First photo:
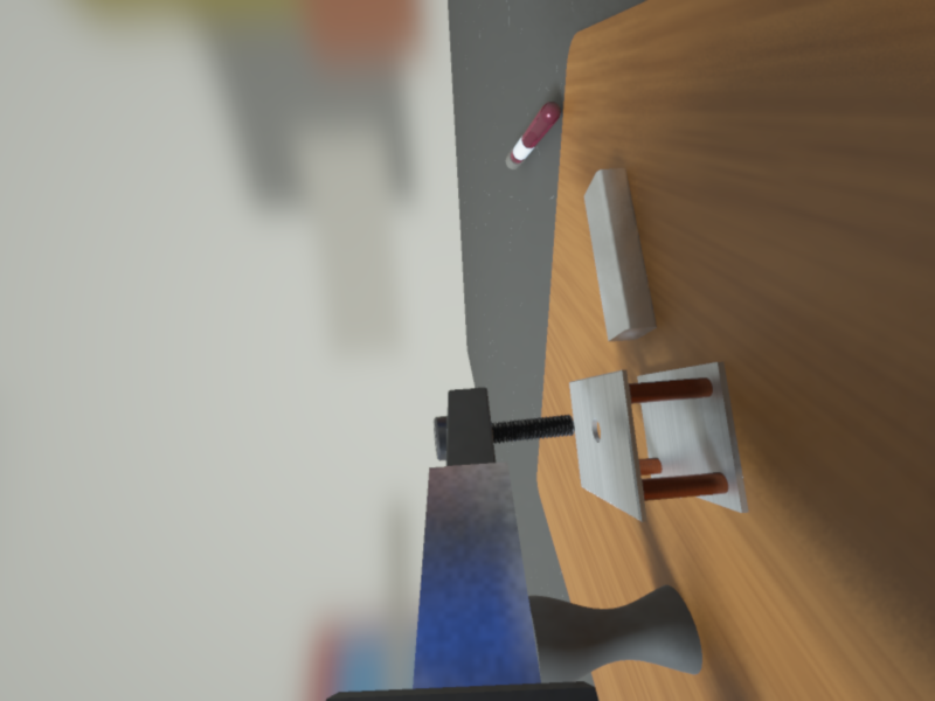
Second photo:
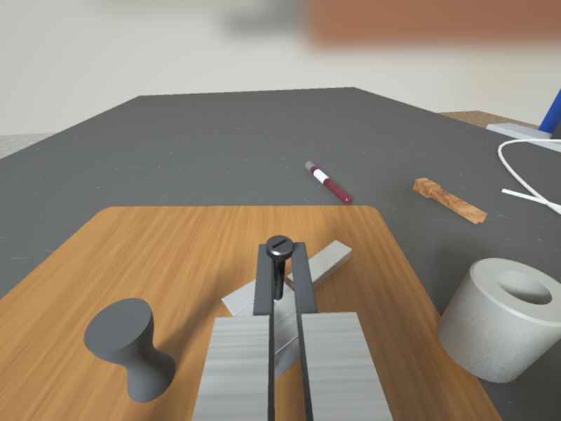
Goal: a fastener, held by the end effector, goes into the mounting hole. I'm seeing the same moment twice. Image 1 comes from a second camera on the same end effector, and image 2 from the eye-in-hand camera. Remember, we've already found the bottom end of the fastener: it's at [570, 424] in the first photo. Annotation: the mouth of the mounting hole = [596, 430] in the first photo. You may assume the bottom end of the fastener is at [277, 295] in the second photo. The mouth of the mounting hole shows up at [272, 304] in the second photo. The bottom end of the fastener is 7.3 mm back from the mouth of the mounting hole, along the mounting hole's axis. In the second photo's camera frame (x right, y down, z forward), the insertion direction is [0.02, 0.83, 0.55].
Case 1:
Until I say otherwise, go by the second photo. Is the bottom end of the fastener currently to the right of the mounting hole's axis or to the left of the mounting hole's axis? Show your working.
Leading end at [277, 295], mounting hole at [272, 304]
Gap along the axis ≈ 7.3 mm
Pushed straight in, it lands at [277, 304]
Its miss has a component of 5.2 px right
Scale that way ≈ 1.93 px/mm
Offset = 5.2 / 1.93 = 2.7 mm
So: Right

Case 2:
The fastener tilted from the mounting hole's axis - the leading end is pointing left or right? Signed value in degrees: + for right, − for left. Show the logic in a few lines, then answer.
Leading end at [277, 295]
30 mm back along its center line: [279, 254]
If it were straight, that would be at [276, 250]
The difference has a component of 3.0 px right
At about 2.33 px/mm, that's 3.0 / 2.33 = 1.3 mm
Its back end leans asin(1.3 / 30) = 2° that way, so its leading end points left
So: -2

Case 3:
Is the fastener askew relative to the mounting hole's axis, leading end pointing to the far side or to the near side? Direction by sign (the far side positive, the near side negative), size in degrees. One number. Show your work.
If it were straight, the fastener would be seen about 38° from end-on
It's seen about 34° from end-on
Its back end leans 38 - 34 = 4° to the near side, so its leading end points to the far side
So: 4
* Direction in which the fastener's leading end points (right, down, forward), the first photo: [0.99, -0.08, 0.12]
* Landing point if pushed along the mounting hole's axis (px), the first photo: [597, 422]

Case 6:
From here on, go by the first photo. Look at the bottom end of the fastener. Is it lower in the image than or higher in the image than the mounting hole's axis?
Higher
